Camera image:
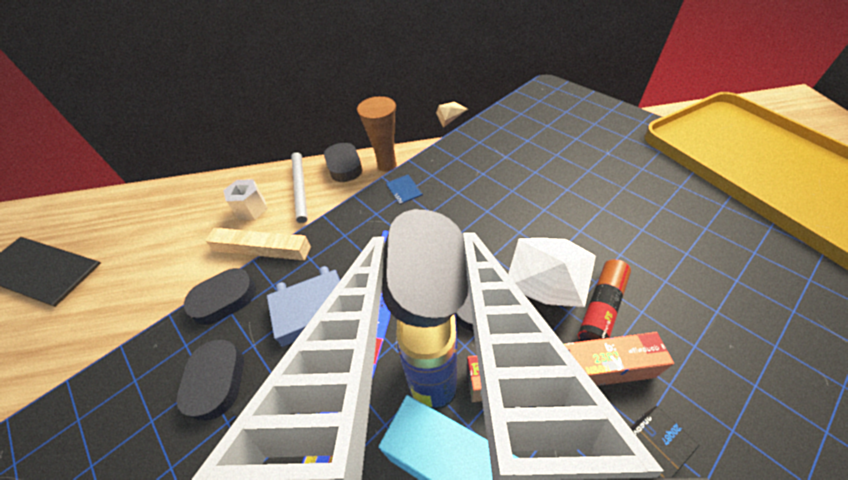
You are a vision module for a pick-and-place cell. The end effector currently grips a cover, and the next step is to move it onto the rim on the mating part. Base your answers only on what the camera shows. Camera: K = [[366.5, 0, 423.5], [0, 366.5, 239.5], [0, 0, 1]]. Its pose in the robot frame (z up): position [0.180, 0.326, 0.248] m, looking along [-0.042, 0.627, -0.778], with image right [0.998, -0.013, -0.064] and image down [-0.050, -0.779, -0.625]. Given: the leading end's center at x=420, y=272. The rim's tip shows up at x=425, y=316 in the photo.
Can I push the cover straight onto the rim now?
Not yet. Tilt the cover's upper end 18.7° left and 8.8° away from the camera, pivoting on its leading end. Move the cover 4.1 mm towards the camera. Then push it straight on.
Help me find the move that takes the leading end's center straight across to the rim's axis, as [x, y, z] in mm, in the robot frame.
[0.2, -4.1, 0.0]
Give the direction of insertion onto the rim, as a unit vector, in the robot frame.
[0.00, 0.00, -1.00]
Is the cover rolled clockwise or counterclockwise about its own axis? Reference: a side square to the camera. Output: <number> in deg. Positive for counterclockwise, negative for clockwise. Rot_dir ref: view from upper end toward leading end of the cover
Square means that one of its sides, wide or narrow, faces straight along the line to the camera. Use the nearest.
+27.8
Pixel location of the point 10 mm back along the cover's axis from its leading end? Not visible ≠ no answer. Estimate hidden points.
x=427, y=261
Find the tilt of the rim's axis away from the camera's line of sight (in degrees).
27.3°
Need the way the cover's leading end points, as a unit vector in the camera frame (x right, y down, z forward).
[-0.27, 0.52, 0.81]
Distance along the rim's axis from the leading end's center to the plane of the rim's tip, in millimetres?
31.8 mm
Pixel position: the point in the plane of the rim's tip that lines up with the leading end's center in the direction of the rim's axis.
x=425, y=308
